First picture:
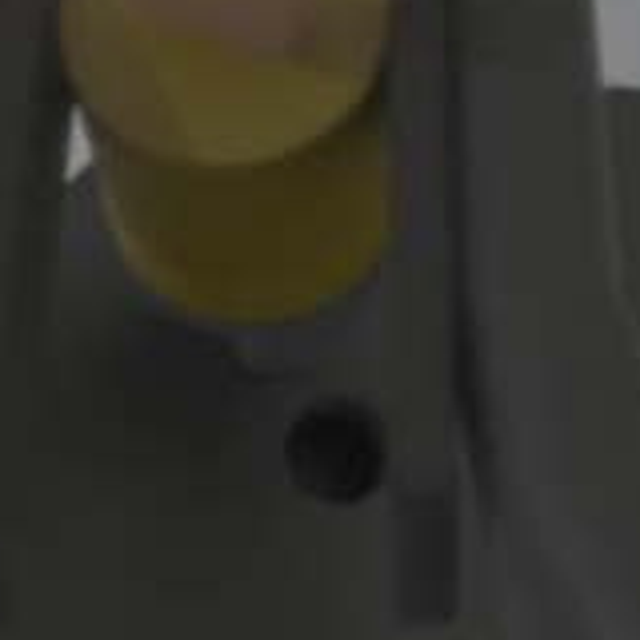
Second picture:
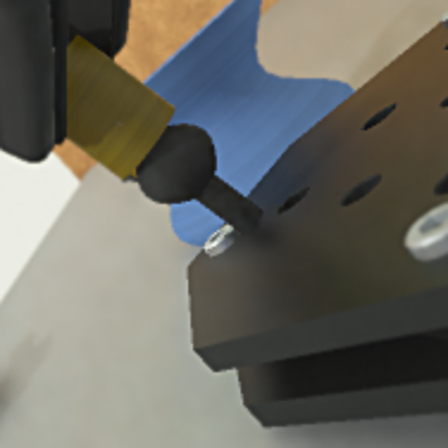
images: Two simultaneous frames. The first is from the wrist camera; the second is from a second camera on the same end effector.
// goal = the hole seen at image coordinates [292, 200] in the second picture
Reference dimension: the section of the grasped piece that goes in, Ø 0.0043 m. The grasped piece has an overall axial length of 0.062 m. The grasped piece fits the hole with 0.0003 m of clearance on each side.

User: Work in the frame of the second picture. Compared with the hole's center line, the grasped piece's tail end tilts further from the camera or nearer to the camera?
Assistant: Nearer
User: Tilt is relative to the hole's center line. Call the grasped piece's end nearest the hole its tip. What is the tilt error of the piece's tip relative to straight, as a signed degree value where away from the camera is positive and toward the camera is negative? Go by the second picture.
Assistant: +3°
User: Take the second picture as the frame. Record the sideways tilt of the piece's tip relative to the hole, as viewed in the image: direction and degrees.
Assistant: Right, 11°
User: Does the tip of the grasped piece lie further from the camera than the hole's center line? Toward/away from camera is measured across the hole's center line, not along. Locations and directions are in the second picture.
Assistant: Yes
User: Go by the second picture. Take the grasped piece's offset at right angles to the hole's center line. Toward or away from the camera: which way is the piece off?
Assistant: Away from the camera
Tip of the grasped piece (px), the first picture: (278, 330)
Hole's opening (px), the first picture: (339, 449)
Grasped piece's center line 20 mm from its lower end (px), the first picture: (250, 166)
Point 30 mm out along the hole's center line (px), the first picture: (468, 282)
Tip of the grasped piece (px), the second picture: (252, 222)
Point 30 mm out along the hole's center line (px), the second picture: (144, 26)
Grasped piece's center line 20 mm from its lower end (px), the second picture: (137, 136)
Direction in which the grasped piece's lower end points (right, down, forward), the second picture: [0.81, 0.57, 0.15]
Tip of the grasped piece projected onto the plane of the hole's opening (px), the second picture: (255, 225)
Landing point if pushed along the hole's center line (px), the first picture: (276, 333)
